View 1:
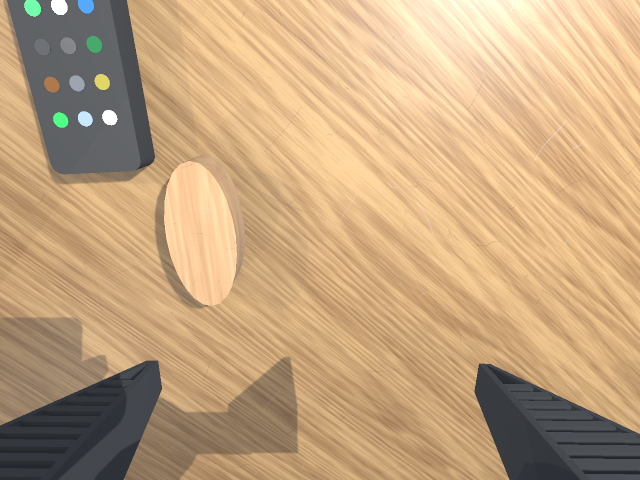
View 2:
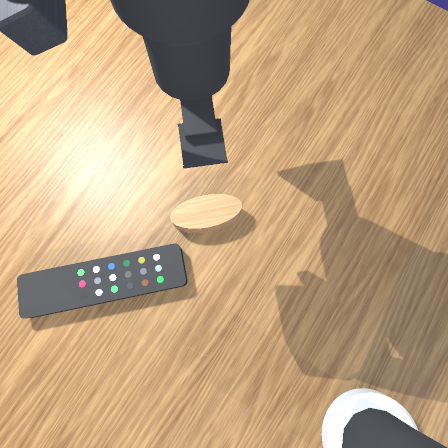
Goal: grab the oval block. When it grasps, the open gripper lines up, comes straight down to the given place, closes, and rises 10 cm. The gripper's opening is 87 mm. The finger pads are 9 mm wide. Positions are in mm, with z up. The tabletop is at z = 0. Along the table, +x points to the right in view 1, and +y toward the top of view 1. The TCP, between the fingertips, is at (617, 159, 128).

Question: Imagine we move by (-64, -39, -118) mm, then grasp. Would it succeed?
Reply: No

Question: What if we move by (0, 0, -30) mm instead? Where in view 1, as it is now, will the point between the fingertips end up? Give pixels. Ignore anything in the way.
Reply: (318, 319)

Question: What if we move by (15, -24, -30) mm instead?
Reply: (361, 378)

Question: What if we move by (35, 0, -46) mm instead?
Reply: (411, 299)
